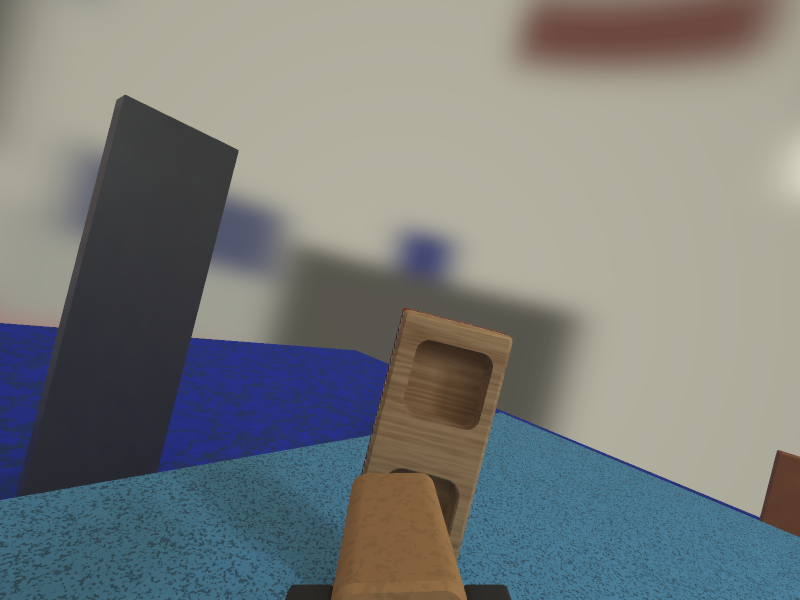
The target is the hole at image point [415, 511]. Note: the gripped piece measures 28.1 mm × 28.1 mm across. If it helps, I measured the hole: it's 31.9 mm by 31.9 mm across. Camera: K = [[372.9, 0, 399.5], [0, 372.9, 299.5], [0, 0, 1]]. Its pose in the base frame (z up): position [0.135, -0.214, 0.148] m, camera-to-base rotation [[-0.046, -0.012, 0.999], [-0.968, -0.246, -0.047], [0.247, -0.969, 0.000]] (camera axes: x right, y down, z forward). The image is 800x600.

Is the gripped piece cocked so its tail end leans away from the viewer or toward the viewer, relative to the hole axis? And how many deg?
toward, 2 deg
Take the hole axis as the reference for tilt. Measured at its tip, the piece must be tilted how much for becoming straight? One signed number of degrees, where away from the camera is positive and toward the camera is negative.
-2°
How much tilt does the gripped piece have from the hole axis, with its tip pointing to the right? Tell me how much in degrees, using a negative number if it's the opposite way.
-3
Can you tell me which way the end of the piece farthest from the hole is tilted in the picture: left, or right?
Right
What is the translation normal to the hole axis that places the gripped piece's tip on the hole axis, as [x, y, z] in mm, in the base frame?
[-0.6, -13.2, -14.8]
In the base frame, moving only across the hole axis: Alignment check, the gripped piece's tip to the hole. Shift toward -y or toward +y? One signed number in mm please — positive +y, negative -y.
-13.2
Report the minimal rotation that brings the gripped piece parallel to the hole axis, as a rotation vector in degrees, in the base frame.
[0, -2, -2]
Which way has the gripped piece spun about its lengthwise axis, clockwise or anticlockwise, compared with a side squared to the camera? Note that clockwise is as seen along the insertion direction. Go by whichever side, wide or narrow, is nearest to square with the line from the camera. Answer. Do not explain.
clockwise
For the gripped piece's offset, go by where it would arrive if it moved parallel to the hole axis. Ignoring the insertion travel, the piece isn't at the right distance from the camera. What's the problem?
It's too close to the camera.
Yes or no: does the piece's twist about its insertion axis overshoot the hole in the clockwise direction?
No
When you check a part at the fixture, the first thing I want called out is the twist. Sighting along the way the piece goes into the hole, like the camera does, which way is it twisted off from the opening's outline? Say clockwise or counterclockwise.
counterclockwise
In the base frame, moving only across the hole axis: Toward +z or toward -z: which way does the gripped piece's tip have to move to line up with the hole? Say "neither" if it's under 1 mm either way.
-z
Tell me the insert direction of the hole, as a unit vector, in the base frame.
[1.00, -0.05, 0.00]
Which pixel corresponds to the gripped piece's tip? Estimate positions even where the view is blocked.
[392, 513]
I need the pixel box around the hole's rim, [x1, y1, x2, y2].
[370, 466, 461, 556]
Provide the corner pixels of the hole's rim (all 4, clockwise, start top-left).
[388, 466], [461, 484], [442, 556], [370, 538]
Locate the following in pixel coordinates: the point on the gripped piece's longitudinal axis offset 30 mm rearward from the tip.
[395, 575]
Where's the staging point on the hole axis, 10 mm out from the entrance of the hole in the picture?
[416, 525]
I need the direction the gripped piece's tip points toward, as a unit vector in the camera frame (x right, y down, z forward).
[-0.04, 0.03, 1.00]
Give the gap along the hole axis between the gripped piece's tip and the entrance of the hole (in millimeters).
32.2 mm
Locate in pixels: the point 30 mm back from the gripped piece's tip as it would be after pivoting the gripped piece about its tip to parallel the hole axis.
[390, 579]
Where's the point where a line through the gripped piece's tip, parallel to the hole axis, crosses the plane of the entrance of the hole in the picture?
[394, 470]
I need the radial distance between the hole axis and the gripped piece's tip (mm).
19.8 mm
